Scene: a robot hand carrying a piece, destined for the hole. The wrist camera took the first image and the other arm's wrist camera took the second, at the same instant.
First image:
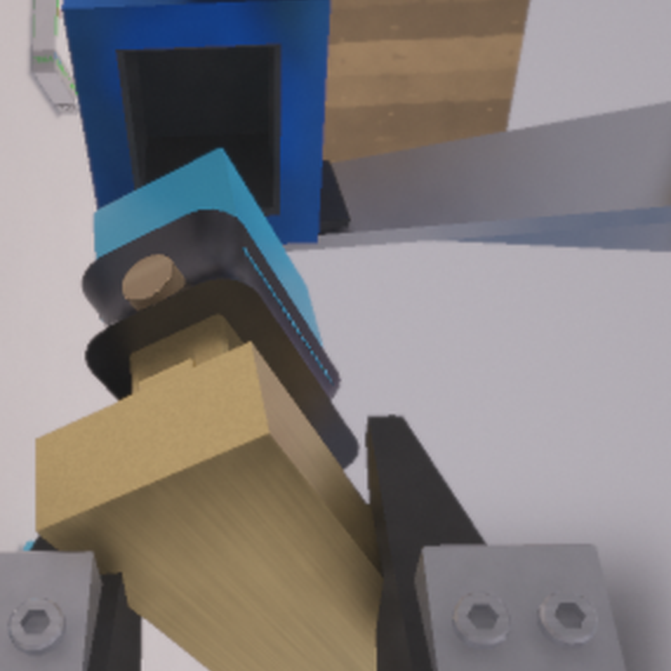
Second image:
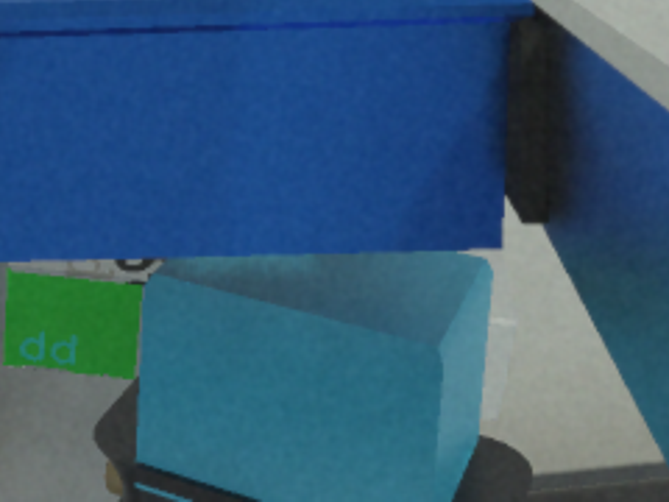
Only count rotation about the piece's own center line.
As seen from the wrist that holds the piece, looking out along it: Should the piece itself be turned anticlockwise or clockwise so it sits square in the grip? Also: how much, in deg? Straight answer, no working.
25° clockwise
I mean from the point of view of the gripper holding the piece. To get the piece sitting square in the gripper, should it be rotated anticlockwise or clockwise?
clockwise
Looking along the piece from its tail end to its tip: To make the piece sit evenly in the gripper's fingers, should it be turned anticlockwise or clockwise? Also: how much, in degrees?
25° clockwise
